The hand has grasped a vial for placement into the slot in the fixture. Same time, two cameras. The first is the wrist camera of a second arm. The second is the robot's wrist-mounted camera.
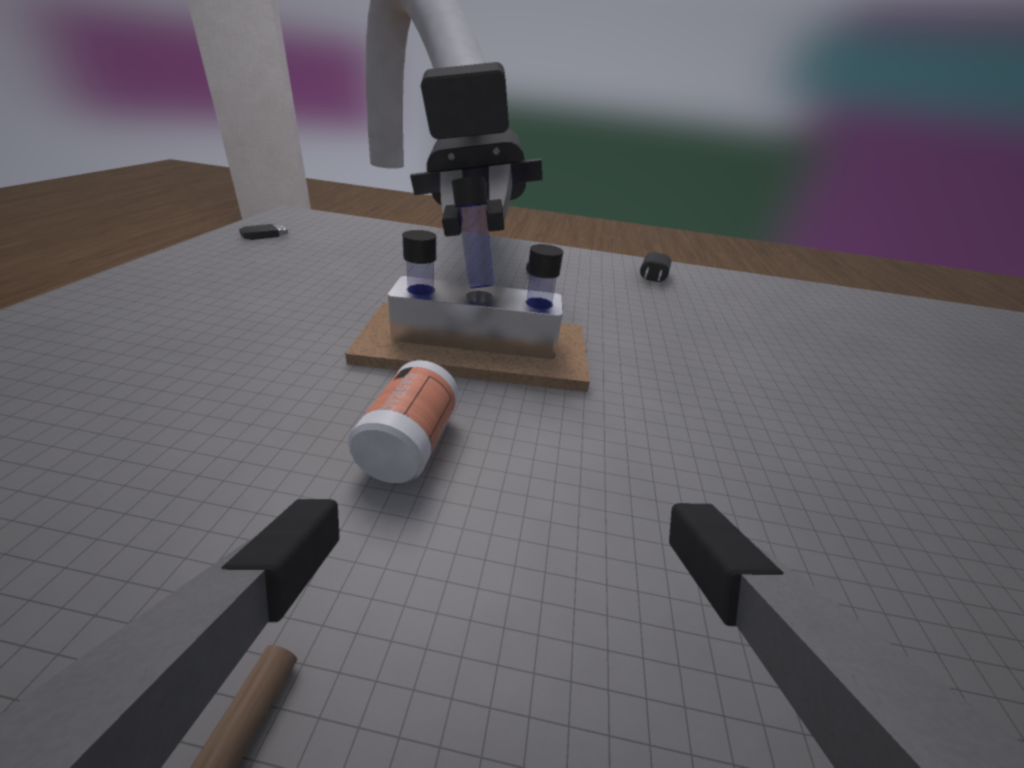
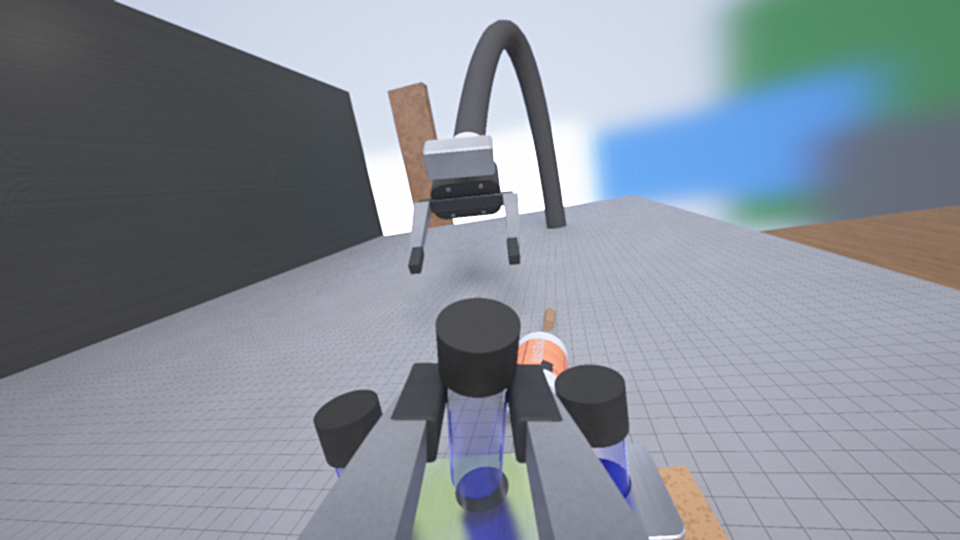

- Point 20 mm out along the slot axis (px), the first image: x=481, y=265
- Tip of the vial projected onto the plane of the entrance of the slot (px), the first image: x=481, y=296
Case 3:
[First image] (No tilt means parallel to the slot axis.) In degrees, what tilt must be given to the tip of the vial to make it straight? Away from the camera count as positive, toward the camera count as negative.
+17.6°
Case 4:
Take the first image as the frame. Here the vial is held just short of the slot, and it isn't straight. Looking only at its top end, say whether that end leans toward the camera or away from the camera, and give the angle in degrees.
Away from the camera, 17.6°
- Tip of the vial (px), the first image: x=481, y=286
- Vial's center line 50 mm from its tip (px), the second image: x=477, y=356
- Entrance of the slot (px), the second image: x=481, y=487
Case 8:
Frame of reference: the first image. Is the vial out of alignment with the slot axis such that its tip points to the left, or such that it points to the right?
Right
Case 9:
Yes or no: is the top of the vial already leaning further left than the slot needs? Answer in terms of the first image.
yes
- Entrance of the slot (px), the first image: x=480, y=296
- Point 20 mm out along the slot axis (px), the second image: x=470, y=434
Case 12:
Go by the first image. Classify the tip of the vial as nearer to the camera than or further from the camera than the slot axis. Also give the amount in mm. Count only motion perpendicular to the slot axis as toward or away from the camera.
0 mm
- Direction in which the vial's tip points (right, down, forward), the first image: [0.11, 0.95, 0.31]
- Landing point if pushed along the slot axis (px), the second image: x=479, y=489
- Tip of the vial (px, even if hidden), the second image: x=476, y=472
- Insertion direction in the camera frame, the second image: [0.18, 0.96, 0.23]
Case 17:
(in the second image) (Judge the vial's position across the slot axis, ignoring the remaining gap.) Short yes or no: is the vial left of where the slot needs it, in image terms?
Yes
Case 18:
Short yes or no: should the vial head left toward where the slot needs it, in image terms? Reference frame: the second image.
No
